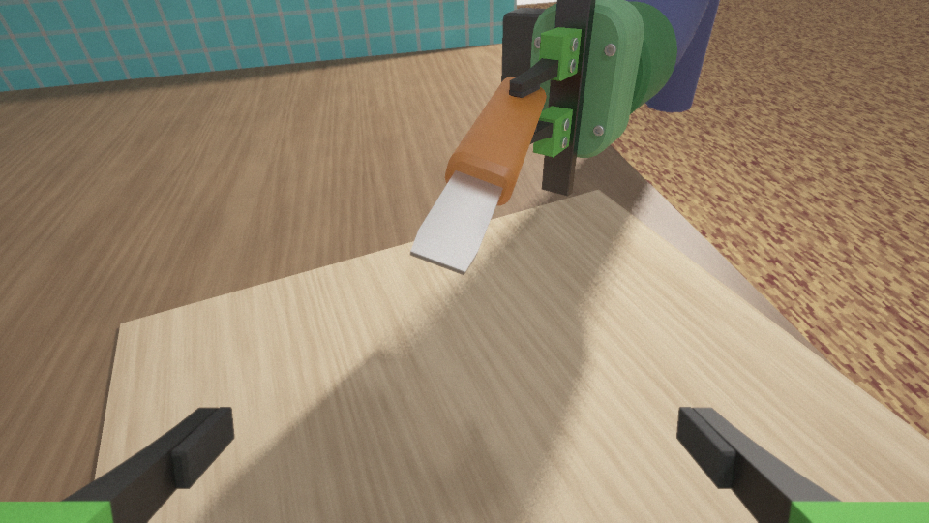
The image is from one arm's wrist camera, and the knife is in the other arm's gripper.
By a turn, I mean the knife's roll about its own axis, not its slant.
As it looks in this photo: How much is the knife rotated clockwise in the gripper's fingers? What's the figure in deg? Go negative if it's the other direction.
17

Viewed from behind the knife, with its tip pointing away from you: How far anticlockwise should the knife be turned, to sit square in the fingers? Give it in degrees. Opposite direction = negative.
-17

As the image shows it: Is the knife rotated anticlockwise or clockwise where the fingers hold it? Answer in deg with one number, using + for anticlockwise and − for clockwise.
-17
